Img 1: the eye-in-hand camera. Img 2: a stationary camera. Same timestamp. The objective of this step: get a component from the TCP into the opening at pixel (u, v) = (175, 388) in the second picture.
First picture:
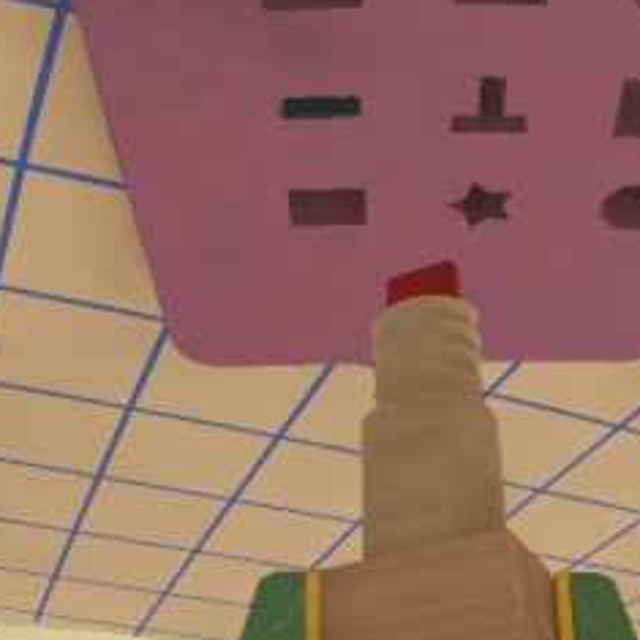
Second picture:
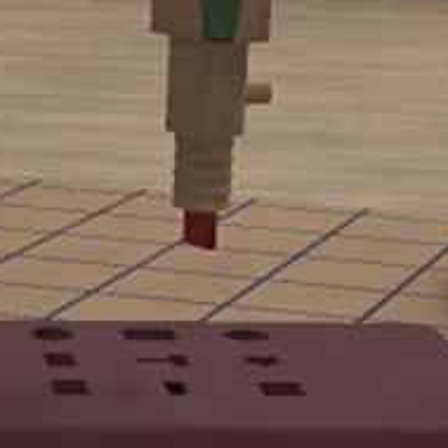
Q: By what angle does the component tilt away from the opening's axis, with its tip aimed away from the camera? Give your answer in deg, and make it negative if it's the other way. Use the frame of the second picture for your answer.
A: 0

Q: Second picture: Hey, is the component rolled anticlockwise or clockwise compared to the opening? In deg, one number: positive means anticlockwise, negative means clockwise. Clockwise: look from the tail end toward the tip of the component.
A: 27

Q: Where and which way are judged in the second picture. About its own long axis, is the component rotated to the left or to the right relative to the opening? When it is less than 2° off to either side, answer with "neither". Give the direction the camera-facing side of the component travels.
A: Right

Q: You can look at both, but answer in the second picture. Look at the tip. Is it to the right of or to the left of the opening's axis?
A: Right

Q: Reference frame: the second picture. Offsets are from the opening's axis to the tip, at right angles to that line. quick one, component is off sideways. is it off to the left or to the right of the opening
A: to the right

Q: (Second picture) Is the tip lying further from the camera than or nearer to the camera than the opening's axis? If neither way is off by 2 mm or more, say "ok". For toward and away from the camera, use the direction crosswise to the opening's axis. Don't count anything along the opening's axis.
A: Further

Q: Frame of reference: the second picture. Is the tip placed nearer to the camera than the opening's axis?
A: No
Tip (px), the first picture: (422, 273)
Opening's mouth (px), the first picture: (320, 107)
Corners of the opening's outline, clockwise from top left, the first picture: (279, 100), (359, 97), (360, 115), (281, 118)
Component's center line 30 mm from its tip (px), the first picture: (435, 555)
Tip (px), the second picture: (199, 246)
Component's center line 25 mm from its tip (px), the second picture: (206, 80)
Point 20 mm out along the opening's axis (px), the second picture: (181, 257)
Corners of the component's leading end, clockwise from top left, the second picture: (181, 242), (190, 241), (217, 249), (207, 250)
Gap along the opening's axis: 19.9 mm
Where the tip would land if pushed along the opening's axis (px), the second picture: (193, 372)
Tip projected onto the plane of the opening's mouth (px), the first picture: (413, 131)
